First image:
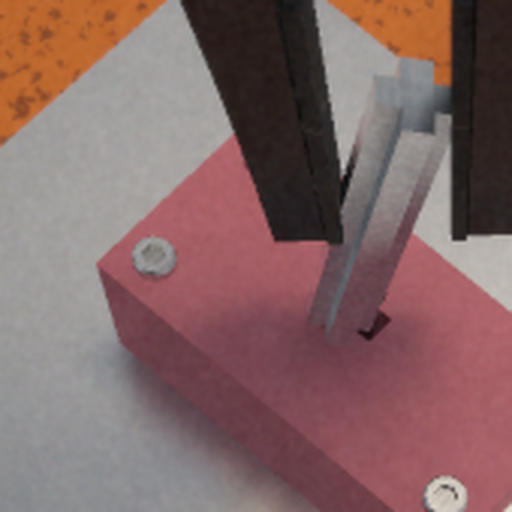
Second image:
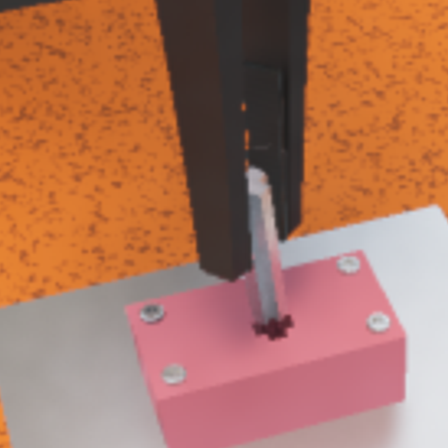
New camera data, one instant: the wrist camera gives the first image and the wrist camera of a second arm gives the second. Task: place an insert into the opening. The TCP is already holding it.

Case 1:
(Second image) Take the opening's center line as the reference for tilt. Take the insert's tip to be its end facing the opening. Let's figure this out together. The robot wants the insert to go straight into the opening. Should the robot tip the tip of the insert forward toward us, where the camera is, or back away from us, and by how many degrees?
Forward toward us, 8 degrees.
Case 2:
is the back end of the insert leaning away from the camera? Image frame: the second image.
no
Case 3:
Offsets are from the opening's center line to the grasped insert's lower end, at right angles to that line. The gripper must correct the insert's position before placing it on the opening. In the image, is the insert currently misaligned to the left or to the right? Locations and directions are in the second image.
To the left
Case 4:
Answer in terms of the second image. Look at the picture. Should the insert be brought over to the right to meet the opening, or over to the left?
right
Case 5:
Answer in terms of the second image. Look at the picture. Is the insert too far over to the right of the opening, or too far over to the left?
left
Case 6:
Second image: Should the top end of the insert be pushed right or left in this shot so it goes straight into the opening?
Right.
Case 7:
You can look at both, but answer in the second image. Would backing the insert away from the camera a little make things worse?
Yes
